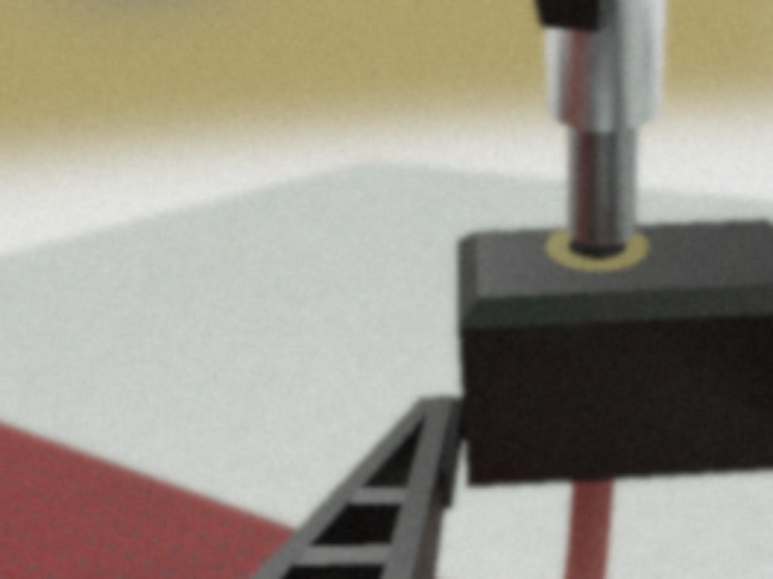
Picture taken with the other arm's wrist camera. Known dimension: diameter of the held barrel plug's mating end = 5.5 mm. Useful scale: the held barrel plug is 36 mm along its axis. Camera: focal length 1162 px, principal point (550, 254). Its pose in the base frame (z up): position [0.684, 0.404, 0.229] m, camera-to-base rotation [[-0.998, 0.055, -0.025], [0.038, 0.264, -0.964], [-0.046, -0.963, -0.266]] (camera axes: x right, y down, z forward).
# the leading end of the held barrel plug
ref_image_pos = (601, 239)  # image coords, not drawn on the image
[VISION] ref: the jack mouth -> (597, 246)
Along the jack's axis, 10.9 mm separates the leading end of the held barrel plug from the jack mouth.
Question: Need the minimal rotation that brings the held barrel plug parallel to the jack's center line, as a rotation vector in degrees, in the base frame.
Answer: [0, 0, 0]
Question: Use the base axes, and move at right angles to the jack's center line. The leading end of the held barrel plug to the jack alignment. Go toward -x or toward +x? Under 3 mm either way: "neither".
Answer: neither
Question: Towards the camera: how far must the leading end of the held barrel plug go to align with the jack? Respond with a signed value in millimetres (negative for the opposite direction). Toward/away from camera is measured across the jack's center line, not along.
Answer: -19
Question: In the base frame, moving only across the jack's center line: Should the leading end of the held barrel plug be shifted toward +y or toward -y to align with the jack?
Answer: -y
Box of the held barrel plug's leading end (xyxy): [577, 227, 625, 250]
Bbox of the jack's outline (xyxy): [567, 232, 626, 260]
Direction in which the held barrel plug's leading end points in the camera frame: [0.01, 0.88, 0.48]
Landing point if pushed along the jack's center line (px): (600, 354)
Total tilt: 0°
